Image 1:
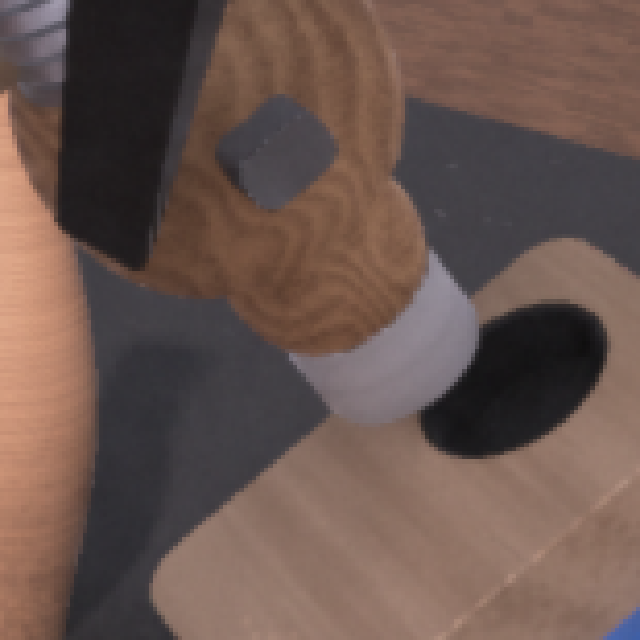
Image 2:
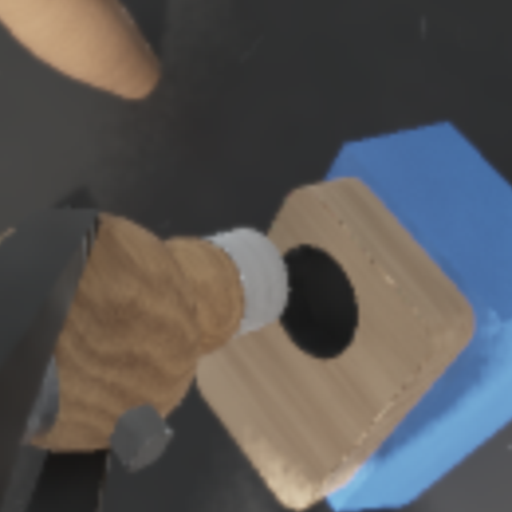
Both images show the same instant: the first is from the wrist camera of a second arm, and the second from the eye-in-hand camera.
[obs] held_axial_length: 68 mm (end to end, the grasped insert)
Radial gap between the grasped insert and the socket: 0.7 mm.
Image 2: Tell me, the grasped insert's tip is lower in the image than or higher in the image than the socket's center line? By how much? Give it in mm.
Higher, 8.2 mm
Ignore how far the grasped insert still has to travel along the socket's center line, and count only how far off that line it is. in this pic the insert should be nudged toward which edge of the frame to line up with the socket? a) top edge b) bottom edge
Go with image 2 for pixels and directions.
b
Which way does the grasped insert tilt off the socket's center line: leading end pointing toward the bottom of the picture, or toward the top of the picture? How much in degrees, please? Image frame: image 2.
0 degrees
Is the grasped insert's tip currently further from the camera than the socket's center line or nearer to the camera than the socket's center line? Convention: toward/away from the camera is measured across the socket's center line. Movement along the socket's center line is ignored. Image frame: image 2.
Further
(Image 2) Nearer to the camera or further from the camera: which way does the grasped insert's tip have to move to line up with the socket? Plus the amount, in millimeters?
Nearer, 12.0 mm
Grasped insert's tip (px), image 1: [404, 361]
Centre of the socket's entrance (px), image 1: [511, 378]
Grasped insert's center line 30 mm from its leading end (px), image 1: [257, 170]
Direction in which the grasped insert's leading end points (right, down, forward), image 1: [0.59, 0.71, 0.38]
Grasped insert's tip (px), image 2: [255, 276]
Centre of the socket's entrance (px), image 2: [313, 302]
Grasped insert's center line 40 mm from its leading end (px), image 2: [81, 331]
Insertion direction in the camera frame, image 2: [0.71, -0.31, 0.63]
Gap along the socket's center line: 1.3 mm
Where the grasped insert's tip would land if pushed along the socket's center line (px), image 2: [260, 275]
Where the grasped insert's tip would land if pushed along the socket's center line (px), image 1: [410, 369]
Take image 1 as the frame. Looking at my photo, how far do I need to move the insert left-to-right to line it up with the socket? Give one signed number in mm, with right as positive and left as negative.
+8.0 mm
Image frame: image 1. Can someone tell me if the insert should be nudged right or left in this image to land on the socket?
It should be nudged right.
